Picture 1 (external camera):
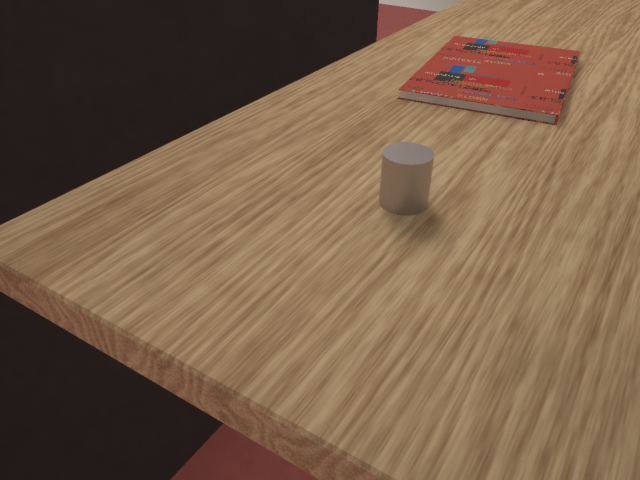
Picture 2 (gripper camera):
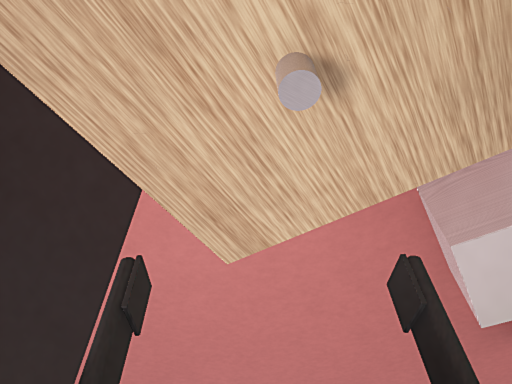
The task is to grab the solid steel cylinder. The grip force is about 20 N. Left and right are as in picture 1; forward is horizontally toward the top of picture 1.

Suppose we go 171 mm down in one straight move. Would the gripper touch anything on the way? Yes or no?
No
